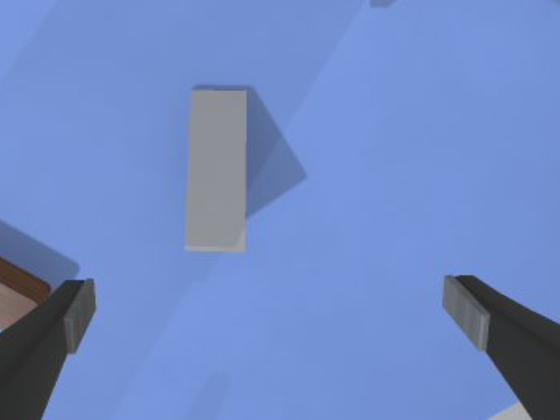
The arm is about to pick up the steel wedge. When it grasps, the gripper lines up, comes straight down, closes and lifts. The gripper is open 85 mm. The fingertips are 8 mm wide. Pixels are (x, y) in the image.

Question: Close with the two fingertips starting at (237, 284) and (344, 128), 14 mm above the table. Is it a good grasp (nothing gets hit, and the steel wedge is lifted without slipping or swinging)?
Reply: No.
